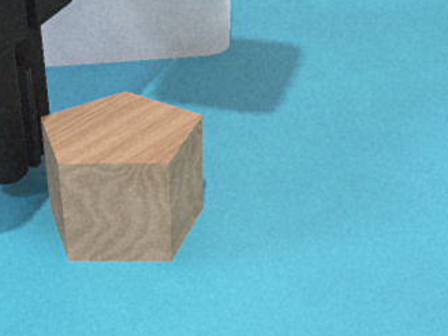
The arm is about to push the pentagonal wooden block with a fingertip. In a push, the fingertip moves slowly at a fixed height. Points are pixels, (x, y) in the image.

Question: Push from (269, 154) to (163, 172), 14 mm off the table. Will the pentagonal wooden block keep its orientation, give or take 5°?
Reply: Yes.

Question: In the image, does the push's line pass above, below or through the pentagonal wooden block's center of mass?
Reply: Through it

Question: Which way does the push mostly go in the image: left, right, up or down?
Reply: left
